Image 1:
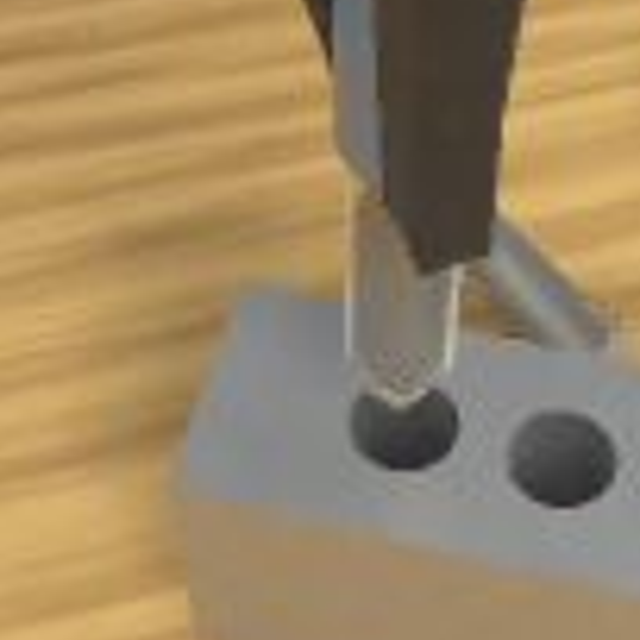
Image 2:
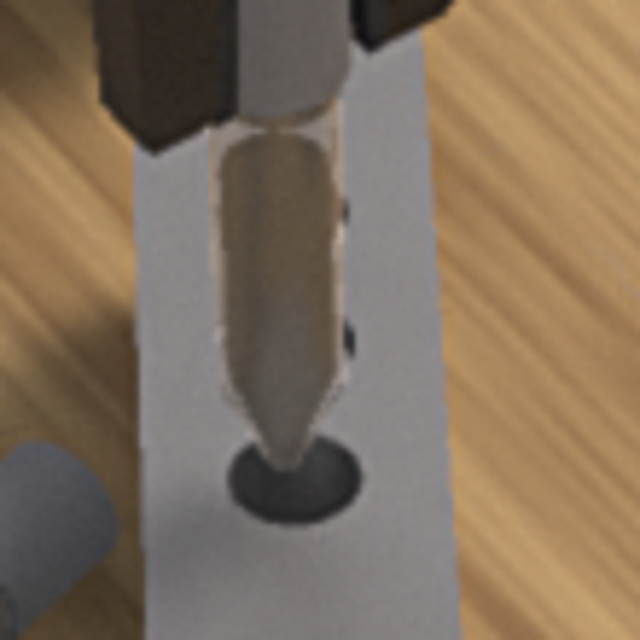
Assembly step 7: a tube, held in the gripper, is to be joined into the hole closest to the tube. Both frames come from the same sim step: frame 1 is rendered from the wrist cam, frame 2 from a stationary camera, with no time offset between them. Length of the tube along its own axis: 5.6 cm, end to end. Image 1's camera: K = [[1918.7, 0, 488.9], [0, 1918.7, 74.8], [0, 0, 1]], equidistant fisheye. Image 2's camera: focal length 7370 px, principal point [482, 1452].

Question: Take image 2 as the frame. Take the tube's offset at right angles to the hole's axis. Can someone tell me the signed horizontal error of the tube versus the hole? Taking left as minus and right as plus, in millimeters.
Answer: -1 mm
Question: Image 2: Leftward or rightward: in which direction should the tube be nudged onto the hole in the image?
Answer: Rightward
